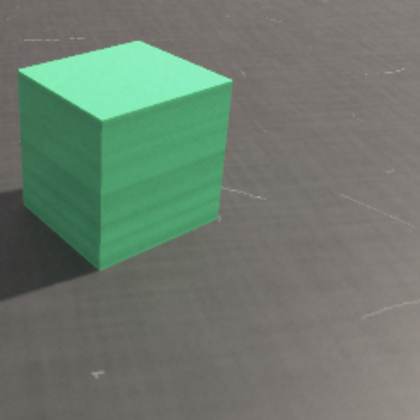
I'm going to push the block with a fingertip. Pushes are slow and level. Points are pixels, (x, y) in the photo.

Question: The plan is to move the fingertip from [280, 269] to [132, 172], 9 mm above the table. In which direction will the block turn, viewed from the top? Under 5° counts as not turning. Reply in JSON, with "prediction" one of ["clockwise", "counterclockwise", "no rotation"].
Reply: {"prediction": "counterclockwise"}
